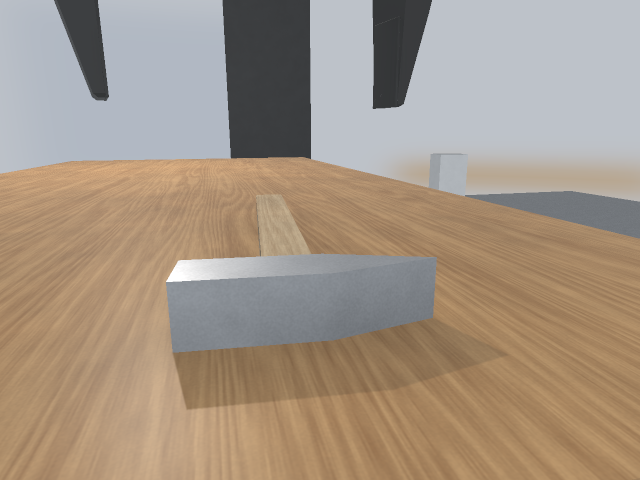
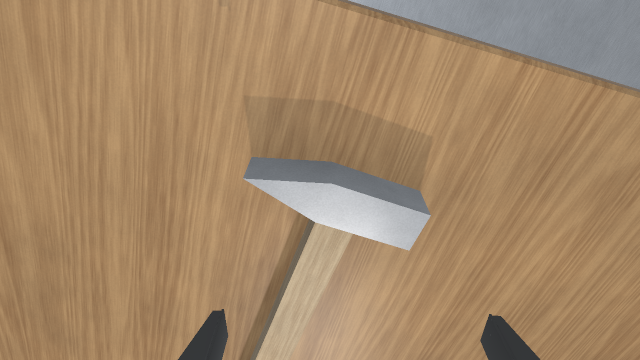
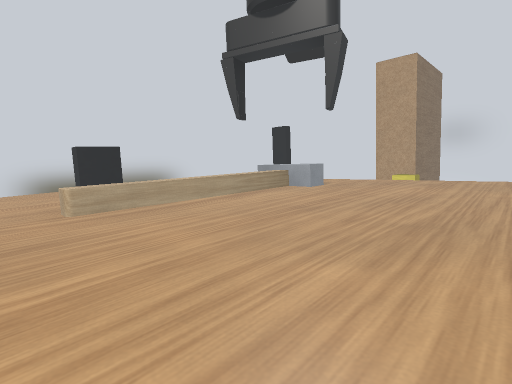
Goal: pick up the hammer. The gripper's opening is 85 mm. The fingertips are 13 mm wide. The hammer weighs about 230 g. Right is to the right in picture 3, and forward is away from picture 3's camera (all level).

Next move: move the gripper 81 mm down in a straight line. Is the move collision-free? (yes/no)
no
